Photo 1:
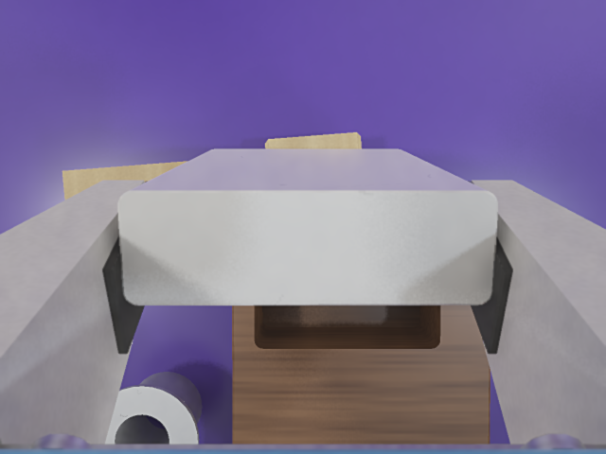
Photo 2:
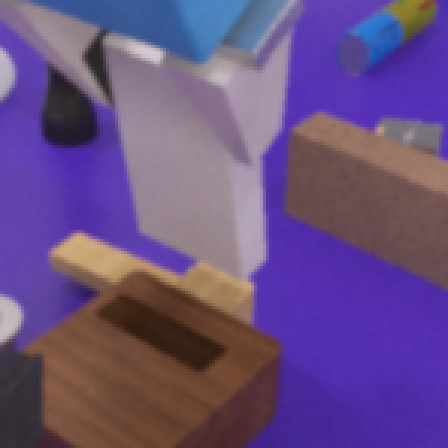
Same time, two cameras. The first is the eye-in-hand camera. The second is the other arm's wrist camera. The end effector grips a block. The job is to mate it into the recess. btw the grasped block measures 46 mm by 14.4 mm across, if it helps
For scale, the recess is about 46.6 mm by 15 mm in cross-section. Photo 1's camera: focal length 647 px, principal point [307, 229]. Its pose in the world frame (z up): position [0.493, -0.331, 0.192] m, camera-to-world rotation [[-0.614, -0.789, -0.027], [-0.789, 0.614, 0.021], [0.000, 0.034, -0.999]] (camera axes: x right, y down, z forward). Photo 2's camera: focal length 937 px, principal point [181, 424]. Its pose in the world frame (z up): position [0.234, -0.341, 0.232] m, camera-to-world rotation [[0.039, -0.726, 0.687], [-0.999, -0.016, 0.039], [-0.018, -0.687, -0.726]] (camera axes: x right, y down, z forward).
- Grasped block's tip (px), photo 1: [306, 180]
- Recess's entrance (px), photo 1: [347, 319]
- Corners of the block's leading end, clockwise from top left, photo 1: [206, 149], [406, 149], [404, 210], [208, 210]
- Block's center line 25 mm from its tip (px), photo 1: [306, 195]
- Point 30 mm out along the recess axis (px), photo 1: [356, 344]
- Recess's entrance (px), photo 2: [159, 331]
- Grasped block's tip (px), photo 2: [201, 244]
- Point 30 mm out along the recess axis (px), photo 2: [156, 255]
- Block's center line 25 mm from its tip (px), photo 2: [194, 186]
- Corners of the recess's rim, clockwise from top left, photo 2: [91, 313], [122, 291], [230, 349], [200, 374]
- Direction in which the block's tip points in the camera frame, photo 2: [0.11, 0.59, 0.80]
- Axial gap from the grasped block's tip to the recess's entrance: 10.4 mm
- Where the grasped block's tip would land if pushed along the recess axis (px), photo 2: [201, 268]
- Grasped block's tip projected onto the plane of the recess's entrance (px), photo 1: [306, 182]
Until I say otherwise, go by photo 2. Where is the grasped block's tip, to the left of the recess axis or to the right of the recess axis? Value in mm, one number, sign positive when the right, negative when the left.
14.7
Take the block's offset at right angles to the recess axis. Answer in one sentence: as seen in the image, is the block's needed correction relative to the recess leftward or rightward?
Its needed correction is leftward.
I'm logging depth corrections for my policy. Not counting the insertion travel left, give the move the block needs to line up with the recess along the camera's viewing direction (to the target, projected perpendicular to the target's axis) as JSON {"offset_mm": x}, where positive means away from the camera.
{"offset_mm": -32.6}
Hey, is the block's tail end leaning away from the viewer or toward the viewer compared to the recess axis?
Toward
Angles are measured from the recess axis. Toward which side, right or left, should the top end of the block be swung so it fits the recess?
right
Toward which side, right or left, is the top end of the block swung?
left
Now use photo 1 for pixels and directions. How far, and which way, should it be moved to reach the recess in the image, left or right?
10.3 mm right
